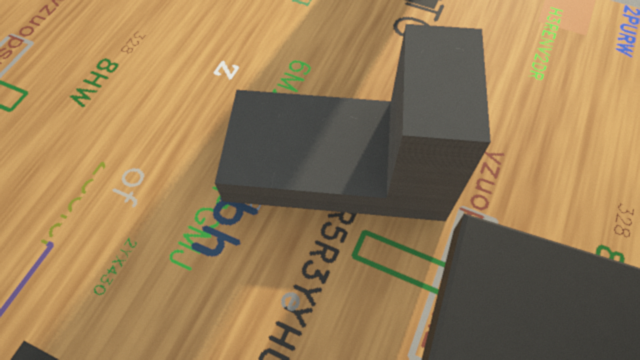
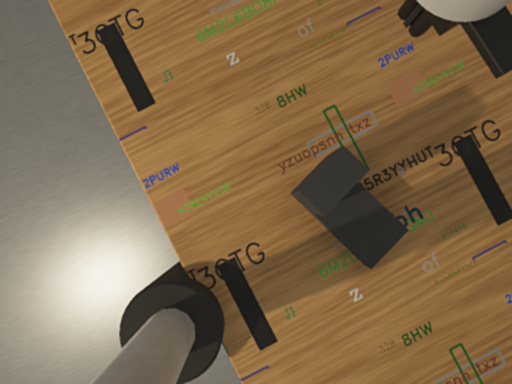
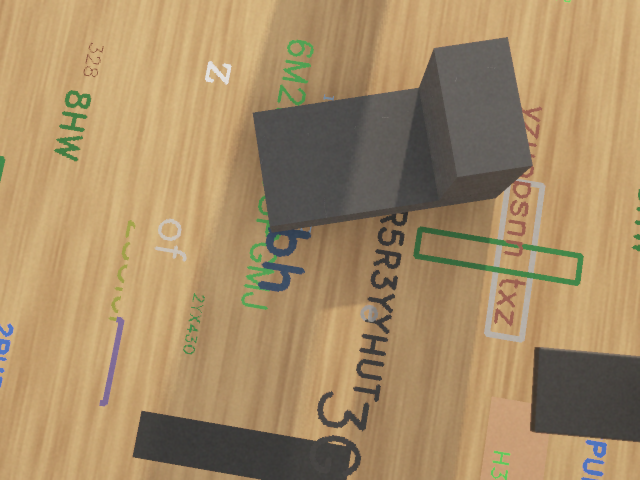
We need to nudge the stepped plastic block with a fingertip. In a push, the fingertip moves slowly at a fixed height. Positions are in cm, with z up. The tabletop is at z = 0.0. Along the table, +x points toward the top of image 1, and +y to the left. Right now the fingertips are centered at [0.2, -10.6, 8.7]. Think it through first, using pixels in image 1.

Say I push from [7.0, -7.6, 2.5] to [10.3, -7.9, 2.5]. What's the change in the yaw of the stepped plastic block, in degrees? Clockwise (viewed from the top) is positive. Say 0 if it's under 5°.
Center of mass: [374, 139]
Path: [431, 245] to [431, 164]
Looking along the push, its line passes 2.3 cm right of the center of mass.
Pushing on the right turns it counterclockwise.
Answer: -19
